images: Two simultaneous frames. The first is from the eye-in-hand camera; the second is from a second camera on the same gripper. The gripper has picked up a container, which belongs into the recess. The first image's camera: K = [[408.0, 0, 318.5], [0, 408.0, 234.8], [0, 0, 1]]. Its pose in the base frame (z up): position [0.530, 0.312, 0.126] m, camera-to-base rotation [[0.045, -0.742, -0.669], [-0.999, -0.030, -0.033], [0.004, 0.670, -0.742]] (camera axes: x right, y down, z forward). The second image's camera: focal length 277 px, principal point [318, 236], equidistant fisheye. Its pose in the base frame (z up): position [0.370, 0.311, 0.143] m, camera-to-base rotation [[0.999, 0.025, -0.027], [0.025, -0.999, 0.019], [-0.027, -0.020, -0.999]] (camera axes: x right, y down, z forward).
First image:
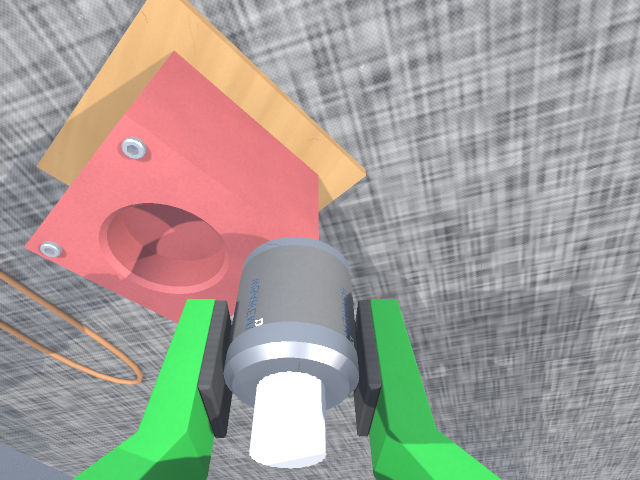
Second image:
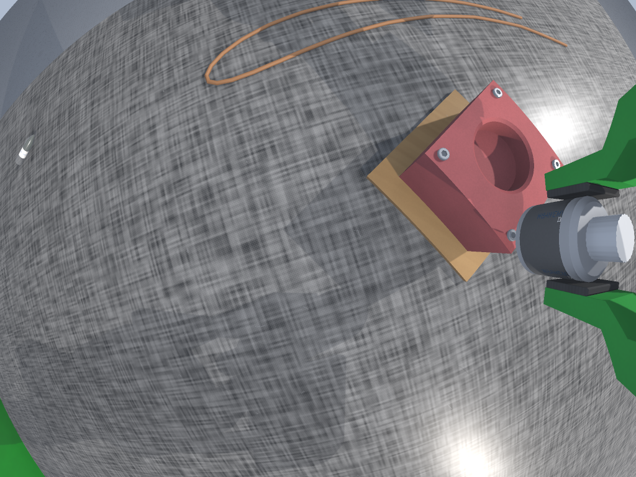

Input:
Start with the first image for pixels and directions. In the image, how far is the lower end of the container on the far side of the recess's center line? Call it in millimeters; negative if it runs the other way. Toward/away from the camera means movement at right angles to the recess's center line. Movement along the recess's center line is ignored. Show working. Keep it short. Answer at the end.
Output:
The first image: leading end at [296, 270], recess at [165, 253]
The second image: leading end at [536, 239], recess at [505, 154]
Let g be the gap along the axis, d the offset away from the first image's camera, and s the offset to the right in the first image
s ≈ 34.5 mm
In the first image it looks -6.1 mm out along the axis: 0.74 g + 0.66 d - 0.13 s = -6.1
In the second image it looks -1.5 mm out along the axis: 0.66 g - 0.56 d - 0.5 s = -1.5
Solving: g = 11.2 mm, d = -15.0 mm
Final answer: -15.0
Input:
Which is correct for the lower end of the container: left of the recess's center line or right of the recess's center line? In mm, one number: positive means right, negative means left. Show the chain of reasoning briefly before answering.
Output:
Leading end at [296, 270], recess at [165, 253]
Gap along the axis ≈ 10.8 mm
Pushed straight in, it lands at [298, 241]
Its miss has a component of 127.0 px right
Scale that way ≈ 3.68 px/mm
Offset = 127.0 / 3.68 = 34.5 mm
Final answer: 34.5
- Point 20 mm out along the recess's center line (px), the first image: [143, 310]
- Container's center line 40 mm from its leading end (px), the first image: [289, 432]
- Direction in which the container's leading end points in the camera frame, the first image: [0.00, -0.67, 0.74]
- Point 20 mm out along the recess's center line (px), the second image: [533, 140]
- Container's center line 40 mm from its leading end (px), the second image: [616, 238]
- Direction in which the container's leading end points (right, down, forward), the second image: [0.03, 0.02, 1.00]
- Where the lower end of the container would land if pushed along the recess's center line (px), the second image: [520, 240]
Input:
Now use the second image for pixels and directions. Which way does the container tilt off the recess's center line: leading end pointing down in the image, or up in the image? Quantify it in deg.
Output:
0 degrees
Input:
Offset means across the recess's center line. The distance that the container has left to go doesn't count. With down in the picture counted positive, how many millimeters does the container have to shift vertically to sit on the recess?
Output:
-37.4 mm
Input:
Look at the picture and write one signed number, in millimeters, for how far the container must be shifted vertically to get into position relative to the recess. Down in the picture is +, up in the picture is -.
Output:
-37.4 mm
